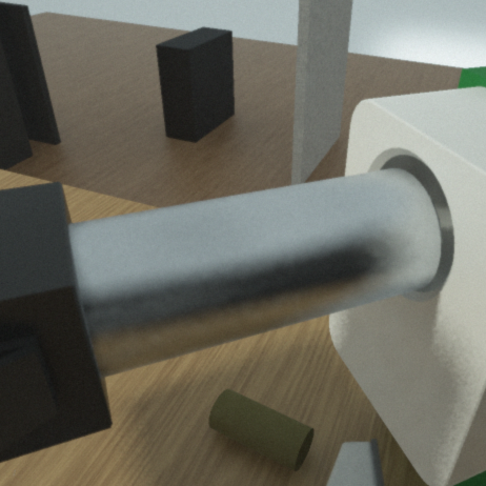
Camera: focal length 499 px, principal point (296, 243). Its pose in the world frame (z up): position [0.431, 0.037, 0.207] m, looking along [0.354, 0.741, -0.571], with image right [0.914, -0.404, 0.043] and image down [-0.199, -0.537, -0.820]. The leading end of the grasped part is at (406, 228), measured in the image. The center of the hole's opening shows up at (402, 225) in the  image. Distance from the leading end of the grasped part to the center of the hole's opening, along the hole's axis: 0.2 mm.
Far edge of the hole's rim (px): (368, 233)
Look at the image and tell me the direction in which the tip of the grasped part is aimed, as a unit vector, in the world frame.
[1.00, 0.00, 0.00]
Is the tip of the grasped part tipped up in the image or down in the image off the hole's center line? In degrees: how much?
0.0°
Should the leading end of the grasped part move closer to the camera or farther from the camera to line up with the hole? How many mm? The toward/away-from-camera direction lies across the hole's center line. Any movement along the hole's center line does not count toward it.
Farther, 2.0 mm
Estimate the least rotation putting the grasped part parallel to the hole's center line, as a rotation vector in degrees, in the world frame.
[0, 0, 0]
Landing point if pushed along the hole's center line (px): (407, 228)
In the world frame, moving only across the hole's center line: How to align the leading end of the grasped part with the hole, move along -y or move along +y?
+y
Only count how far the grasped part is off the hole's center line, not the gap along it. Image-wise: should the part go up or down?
Up
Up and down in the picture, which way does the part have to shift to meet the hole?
Up
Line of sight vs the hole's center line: 57.2°
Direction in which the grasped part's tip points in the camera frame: [0.91, -0.20, 0.35]
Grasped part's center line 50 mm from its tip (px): (216, 271)
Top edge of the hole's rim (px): (386, 157)
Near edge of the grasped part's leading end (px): (439, 221)
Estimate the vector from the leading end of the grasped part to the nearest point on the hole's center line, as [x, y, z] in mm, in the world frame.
[0.0, 2.1, -0.6]
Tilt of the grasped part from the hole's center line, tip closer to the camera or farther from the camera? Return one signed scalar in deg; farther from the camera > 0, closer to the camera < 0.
0.0
